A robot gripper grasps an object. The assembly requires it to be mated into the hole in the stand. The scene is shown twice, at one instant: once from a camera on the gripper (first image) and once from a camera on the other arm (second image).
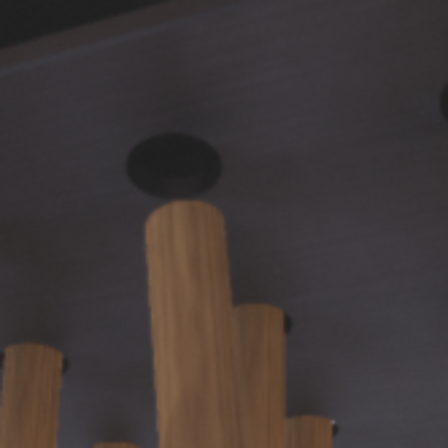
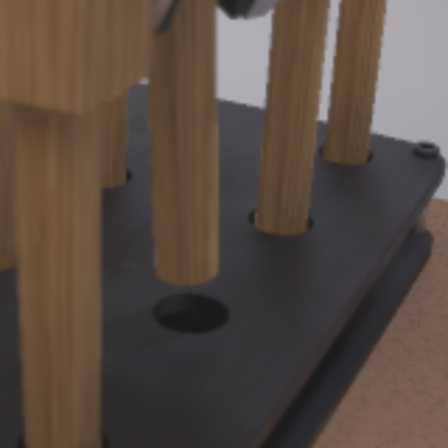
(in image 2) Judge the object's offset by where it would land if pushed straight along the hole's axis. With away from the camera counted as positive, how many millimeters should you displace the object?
1.0 mm
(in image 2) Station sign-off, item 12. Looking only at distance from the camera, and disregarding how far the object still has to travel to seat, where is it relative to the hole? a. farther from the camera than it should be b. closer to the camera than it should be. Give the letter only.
b
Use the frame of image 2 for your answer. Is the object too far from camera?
No
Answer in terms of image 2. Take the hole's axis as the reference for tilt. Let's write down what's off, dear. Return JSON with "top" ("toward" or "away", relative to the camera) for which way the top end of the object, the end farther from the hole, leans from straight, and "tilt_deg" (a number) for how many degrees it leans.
{"top": "toward", "tilt_deg": 4}
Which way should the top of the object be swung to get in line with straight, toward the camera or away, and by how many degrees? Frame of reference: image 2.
Away from the camera, 4°
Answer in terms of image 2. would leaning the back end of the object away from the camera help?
yes
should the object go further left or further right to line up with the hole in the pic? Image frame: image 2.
further right
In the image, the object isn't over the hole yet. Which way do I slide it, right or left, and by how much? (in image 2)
Right, 1.0 mm
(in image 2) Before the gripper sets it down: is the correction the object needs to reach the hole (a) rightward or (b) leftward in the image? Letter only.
a
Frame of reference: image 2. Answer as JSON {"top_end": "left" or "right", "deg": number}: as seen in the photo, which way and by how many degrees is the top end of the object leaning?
{"top_end": "left", "deg": 4}
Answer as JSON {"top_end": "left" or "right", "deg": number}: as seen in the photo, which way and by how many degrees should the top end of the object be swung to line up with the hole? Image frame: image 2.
{"top_end": "right", "deg": 4}
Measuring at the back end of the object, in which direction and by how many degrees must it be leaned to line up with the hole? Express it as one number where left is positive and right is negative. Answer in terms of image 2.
-4°
